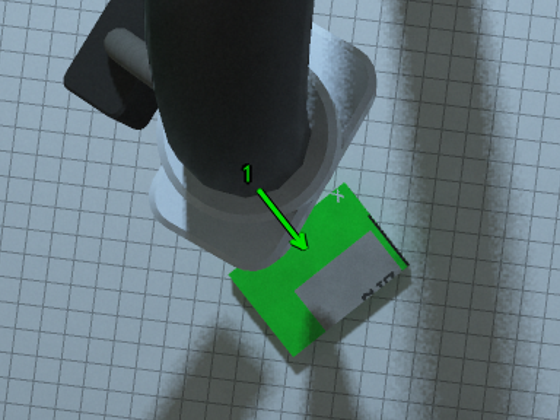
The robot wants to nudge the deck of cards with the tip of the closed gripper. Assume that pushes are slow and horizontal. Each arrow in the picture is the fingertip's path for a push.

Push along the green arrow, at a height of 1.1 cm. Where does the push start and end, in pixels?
From (259, 190) to (304, 247)

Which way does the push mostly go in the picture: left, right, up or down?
down

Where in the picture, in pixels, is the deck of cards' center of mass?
(319, 268)

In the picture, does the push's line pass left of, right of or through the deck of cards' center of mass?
Through it

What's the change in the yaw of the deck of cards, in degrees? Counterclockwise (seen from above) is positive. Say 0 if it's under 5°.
0
